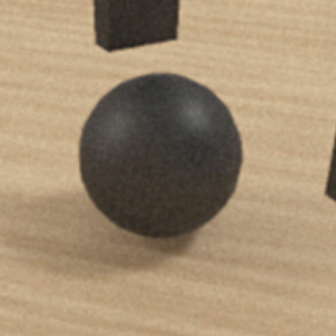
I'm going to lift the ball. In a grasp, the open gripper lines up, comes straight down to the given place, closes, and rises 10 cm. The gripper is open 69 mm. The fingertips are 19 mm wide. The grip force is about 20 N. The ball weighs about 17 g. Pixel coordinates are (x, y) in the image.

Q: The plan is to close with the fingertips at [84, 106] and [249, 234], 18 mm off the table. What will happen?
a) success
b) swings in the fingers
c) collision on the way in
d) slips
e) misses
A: a
